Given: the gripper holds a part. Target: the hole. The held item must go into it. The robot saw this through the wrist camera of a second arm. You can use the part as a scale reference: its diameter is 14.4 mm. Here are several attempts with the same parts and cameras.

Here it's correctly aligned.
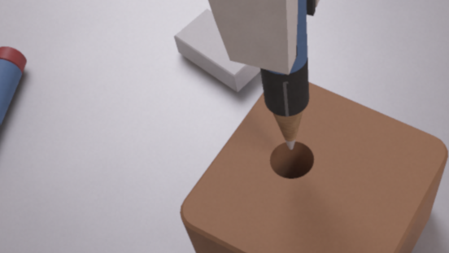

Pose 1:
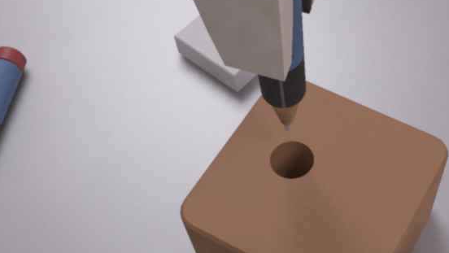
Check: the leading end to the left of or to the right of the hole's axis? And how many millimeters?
0.4 mm left

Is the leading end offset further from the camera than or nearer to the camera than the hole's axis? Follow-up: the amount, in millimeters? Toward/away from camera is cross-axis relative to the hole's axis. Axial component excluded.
5.3 mm further

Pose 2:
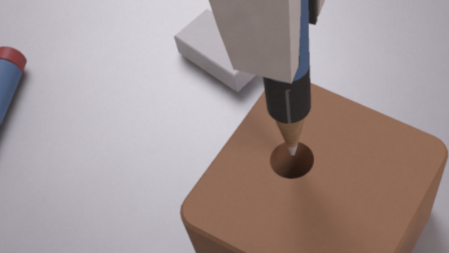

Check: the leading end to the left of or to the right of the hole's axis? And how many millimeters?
0.5 mm right

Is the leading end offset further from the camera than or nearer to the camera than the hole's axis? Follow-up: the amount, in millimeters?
0.6 mm nearer

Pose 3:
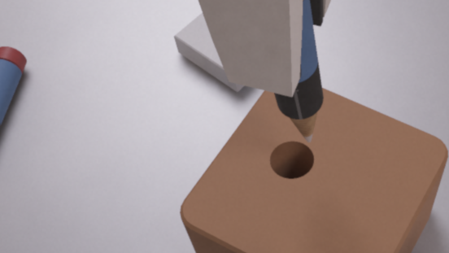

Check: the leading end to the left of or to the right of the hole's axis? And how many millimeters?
6.5 mm right

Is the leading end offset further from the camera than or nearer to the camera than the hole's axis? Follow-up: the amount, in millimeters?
2.4 mm nearer

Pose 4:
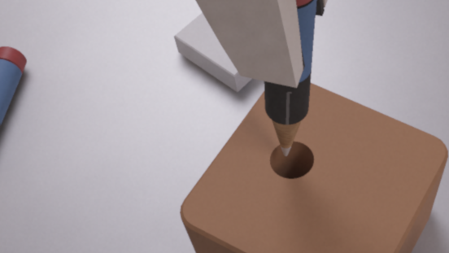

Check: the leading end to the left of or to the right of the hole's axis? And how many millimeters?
2.1 mm left

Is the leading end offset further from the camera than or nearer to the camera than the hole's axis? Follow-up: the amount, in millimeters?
0.9 mm further

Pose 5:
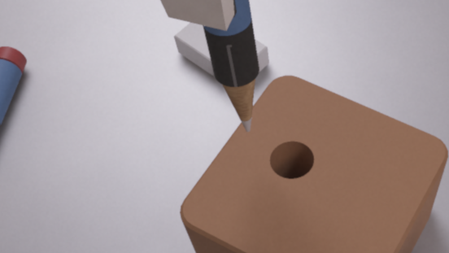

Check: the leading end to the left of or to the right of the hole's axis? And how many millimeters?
14.2 mm left

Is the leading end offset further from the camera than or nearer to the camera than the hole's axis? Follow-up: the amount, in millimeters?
5.2 mm further

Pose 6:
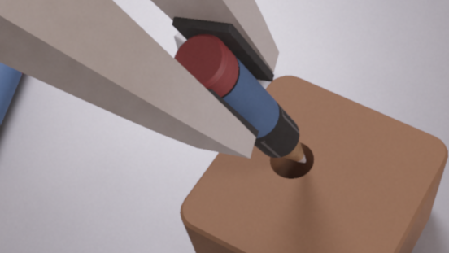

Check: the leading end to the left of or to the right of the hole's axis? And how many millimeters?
4.3 mm right

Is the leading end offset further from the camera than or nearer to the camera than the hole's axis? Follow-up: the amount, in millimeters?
1.8 mm nearer
